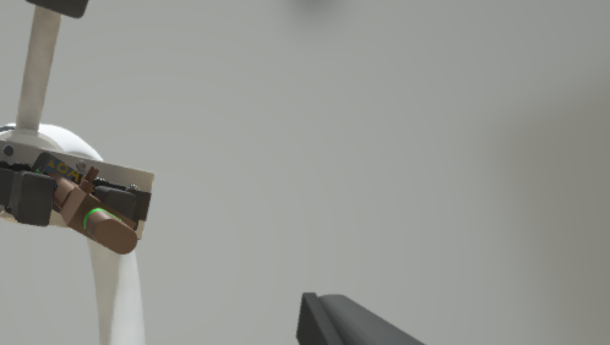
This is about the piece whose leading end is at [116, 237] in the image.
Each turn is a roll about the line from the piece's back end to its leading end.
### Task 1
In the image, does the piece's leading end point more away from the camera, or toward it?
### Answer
Toward
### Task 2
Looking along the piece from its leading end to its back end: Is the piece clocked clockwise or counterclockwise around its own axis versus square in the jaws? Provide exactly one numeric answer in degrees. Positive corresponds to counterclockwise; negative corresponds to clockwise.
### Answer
-19.9
